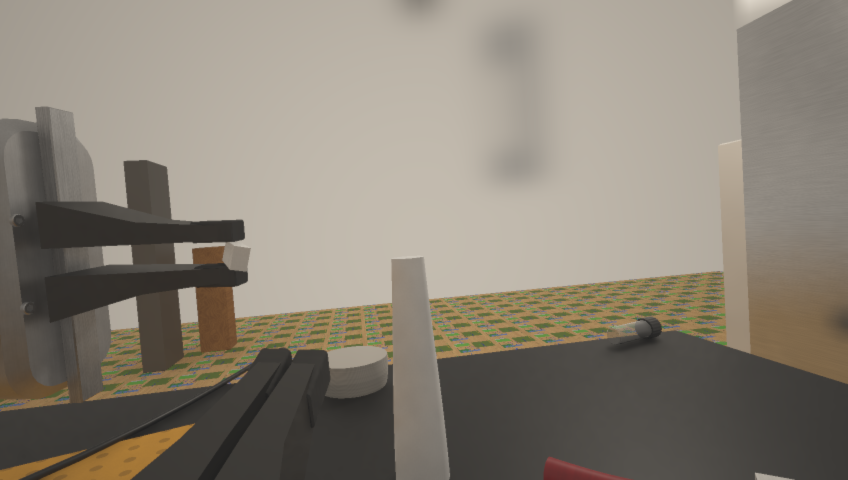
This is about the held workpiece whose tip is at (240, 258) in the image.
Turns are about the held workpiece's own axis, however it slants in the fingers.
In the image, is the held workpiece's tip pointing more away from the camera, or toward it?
Toward
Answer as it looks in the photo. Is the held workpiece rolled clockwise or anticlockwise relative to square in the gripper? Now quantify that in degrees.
Clockwise, 13.6°
